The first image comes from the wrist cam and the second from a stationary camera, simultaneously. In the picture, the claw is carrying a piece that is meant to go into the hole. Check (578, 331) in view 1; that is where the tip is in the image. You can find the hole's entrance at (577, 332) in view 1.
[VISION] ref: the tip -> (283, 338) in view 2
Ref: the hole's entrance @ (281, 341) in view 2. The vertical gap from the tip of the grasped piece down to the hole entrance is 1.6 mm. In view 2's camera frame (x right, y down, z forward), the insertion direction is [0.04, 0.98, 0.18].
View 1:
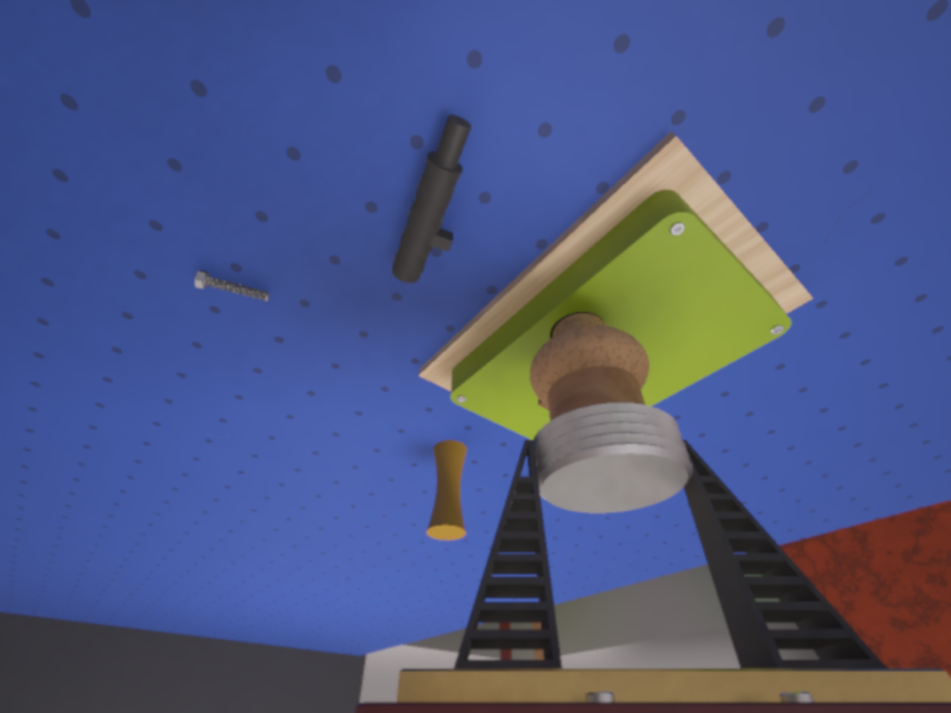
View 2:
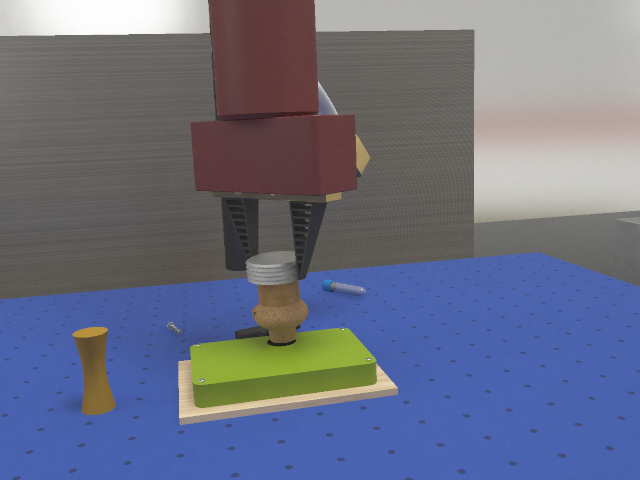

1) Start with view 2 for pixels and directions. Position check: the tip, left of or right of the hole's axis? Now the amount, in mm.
Right, 1.4 mm
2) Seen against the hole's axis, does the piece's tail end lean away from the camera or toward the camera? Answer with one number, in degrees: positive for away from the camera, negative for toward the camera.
-2
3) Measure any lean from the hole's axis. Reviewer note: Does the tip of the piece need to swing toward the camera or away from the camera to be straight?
The tip needs to swing 2° toward the camera.
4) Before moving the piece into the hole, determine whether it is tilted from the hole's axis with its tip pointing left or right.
Right
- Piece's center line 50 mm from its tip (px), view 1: (604, 451)
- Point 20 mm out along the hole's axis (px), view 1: (587, 371)
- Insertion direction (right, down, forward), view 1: [0.00, -0.73, 0.69]
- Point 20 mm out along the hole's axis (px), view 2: (280, 314)
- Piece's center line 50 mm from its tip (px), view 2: (277, 272)
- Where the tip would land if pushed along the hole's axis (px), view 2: (283, 340)
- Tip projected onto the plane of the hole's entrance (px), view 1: (578, 328)
